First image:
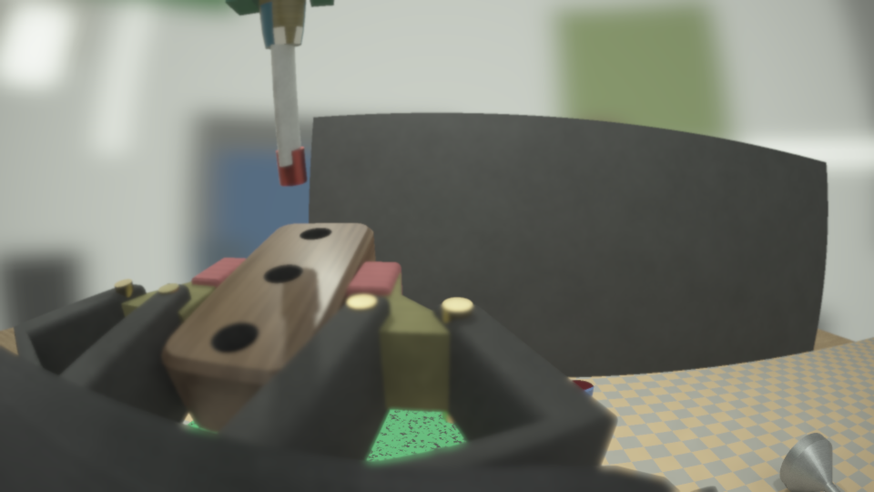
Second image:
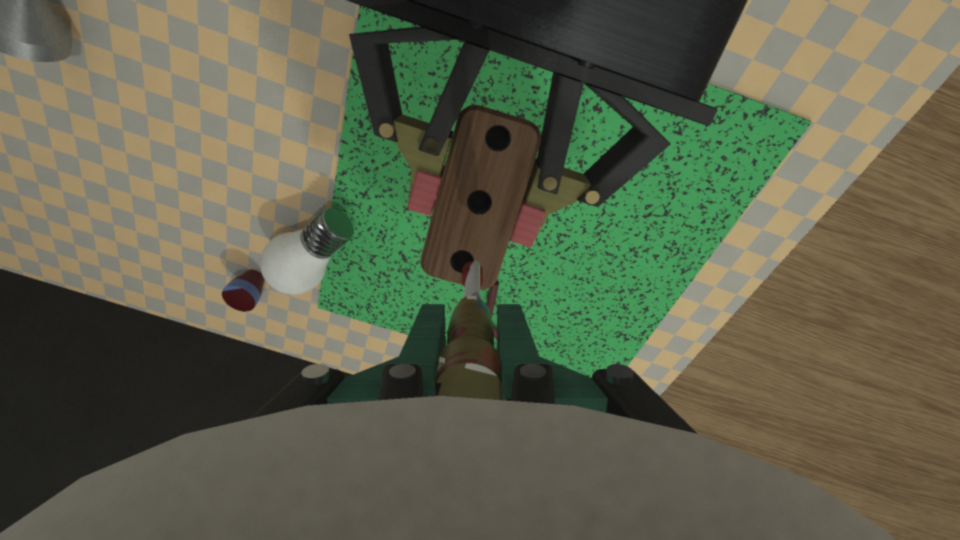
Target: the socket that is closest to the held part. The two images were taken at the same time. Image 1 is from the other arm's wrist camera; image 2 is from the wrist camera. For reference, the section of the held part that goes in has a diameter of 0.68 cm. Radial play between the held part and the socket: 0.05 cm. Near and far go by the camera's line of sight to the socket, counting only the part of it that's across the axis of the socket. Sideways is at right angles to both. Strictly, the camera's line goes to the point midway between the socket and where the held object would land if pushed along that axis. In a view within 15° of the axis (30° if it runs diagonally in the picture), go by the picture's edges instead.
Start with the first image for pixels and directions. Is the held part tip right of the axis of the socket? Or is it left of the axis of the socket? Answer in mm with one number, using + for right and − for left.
-3.9
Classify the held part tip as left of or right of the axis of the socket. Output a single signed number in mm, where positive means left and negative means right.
+3.9
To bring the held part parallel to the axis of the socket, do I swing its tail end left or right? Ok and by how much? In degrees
0°
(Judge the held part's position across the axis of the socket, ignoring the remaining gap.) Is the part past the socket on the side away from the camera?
No
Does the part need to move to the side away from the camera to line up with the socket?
Yes
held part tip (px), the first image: (293, 182)
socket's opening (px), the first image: (315, 233)
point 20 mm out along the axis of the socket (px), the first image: (307, 155)
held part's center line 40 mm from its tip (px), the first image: (282, 15)
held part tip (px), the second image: (472, 271)
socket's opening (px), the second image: (462, 261)
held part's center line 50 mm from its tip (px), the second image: (470, 340)
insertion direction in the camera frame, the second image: [0.00, -0.32, 0.95]
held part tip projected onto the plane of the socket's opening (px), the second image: (473, 258)
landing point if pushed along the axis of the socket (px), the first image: (300, 236)
